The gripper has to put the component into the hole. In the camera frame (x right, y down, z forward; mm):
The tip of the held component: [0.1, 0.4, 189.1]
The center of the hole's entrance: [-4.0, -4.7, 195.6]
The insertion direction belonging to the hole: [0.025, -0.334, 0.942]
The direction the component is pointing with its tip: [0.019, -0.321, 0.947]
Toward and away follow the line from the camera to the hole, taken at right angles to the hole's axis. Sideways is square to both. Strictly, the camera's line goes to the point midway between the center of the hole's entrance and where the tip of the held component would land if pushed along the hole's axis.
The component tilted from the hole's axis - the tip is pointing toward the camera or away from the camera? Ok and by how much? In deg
Away, 1°
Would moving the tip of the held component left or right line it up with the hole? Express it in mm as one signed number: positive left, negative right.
+4.6
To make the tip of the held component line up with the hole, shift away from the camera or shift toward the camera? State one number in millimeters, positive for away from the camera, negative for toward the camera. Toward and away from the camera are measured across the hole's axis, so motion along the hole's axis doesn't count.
-2.2
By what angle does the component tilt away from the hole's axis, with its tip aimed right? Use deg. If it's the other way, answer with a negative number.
0
